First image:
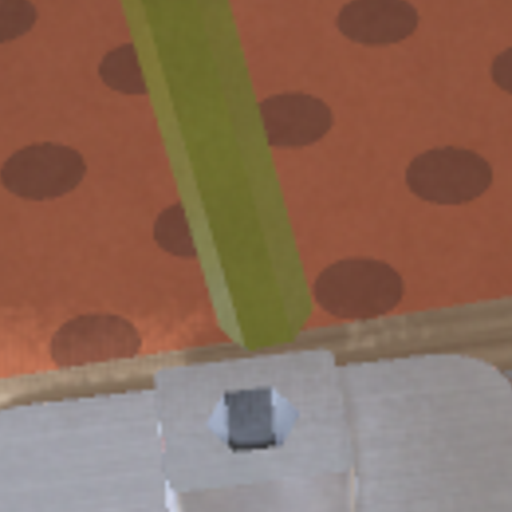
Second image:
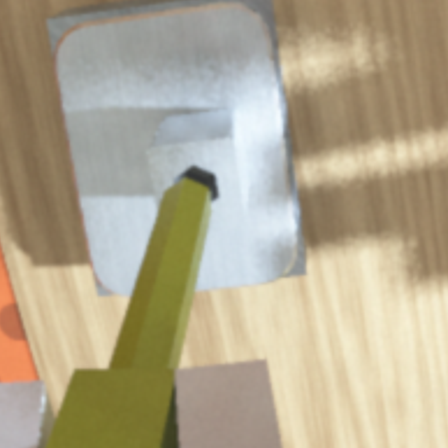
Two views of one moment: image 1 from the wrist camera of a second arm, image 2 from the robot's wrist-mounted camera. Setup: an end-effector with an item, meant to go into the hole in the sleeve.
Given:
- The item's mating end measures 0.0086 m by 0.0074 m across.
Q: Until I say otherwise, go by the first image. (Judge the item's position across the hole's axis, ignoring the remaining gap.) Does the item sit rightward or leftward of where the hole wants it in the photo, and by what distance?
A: Rightward, 1.9 mm

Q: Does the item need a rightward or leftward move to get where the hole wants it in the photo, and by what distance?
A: Leftward, 1.9 mm

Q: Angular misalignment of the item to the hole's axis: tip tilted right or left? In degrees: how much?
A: 9° right

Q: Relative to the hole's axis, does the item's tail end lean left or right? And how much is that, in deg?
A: 9° left

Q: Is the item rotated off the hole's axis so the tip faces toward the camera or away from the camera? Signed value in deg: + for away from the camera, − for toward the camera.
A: -3

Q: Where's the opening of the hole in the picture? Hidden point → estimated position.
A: (252, 419)

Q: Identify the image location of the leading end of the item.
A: (267, 318)

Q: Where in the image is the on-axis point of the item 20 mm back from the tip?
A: (217, 148)

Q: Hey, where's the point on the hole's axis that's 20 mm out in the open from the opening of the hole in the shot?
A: (240, 262)

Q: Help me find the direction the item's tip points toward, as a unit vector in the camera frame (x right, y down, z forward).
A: [0.22, 0.75, 0.62]

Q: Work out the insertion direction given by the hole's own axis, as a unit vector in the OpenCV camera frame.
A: [0.06, 0.74, 0.67]

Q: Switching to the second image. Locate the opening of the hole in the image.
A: (196, 188)

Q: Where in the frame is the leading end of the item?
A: (188, 200)

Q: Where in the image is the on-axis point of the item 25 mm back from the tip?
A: (166, 283)

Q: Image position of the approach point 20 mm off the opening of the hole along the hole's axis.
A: (186, 227)

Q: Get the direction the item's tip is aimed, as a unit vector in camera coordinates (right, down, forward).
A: [0.07, -0.31, 0.95]

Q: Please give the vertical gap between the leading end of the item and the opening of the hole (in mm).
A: 12.6

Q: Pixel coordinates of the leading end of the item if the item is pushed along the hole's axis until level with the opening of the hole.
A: (194, 177)

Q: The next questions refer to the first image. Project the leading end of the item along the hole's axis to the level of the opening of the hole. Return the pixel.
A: (273, 416)
